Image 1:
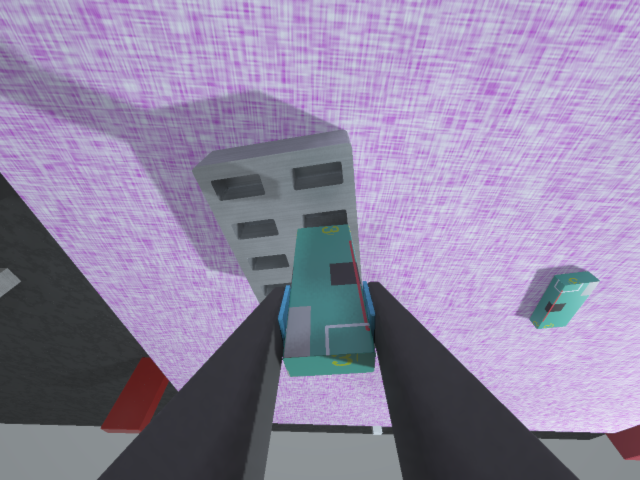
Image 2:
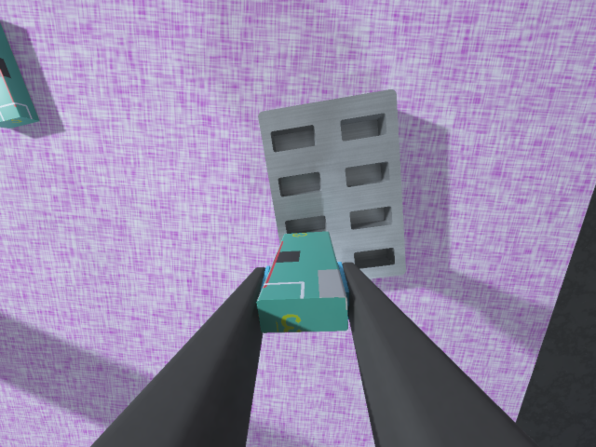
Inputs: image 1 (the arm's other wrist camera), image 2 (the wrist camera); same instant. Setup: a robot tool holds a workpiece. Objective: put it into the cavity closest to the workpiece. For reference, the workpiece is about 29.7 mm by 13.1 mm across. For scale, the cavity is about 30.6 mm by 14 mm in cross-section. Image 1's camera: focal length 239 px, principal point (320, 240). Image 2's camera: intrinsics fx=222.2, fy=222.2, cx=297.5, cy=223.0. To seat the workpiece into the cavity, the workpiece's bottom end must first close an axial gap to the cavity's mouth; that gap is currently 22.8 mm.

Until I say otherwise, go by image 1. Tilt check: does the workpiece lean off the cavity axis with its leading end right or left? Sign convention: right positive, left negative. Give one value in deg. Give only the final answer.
-1
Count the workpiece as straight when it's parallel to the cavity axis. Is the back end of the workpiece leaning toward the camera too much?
Yes
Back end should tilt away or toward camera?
away
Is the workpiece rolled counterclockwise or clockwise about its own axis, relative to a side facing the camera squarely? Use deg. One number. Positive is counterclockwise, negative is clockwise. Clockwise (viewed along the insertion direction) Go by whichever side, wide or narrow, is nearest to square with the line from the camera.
+2
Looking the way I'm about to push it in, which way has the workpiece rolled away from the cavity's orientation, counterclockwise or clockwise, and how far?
Clockwise, 4°.
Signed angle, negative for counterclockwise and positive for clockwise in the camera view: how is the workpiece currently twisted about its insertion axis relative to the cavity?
4°
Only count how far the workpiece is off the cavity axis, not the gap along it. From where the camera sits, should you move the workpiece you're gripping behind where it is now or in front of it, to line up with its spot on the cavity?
Behind
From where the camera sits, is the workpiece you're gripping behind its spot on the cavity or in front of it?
In front
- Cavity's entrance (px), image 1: (324, 220)
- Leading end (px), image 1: (323, 235)
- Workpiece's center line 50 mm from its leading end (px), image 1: (327, 304)
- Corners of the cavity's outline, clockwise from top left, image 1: (300, 215), (346, 209), (348, 226), (304, 231)
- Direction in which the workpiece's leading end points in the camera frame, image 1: [-0.01, -0.59, 0.81]
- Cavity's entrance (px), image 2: (306, 227)
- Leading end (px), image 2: (306, 242)
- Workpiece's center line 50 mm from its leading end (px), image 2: (304, 279)
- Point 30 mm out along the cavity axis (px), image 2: (306, 237)
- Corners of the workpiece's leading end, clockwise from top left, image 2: (283, 233), (329, 231), (330, 250), (285, 252)
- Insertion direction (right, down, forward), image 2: [0.03, -0.20, 0.98]
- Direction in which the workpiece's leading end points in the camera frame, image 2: [0.06, -0.25, 0.97]
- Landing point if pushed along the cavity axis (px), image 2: (306, 233)
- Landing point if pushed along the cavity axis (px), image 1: (323, 214)
